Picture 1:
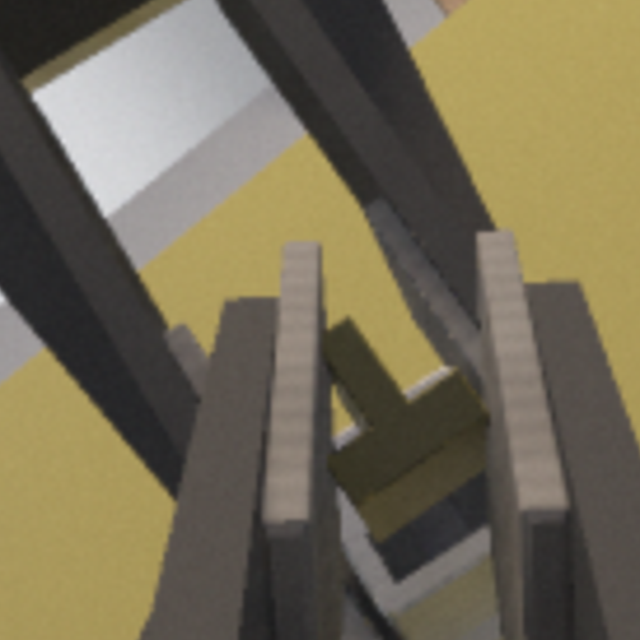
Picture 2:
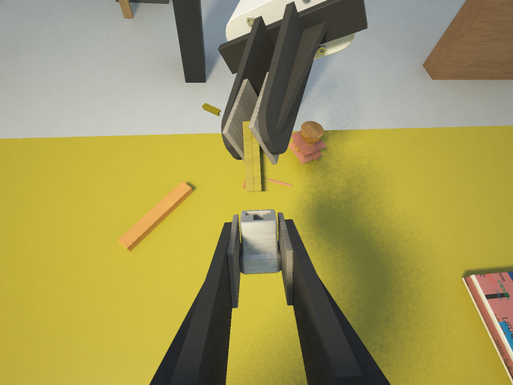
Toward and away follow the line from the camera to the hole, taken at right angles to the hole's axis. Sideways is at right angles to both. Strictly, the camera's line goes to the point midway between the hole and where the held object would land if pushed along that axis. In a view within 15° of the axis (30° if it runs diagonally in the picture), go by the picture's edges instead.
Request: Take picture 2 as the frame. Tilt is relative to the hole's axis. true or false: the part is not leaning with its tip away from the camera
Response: true

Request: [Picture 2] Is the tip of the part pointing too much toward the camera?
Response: Yes

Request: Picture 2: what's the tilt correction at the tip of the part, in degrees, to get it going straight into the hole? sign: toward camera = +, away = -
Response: -14°
